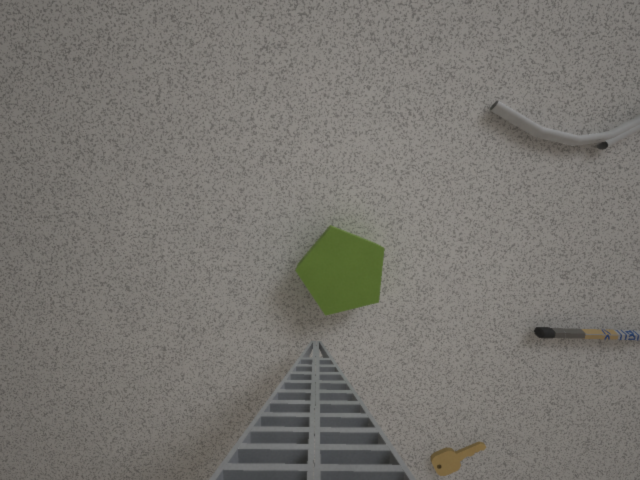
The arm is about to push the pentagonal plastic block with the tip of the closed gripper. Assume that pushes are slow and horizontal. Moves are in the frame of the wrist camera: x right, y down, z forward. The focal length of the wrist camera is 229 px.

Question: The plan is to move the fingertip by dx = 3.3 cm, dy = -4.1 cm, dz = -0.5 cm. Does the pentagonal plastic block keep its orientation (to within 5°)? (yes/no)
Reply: no

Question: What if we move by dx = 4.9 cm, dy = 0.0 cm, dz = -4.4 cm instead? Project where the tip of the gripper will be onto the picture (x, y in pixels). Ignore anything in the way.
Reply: [410, 382]
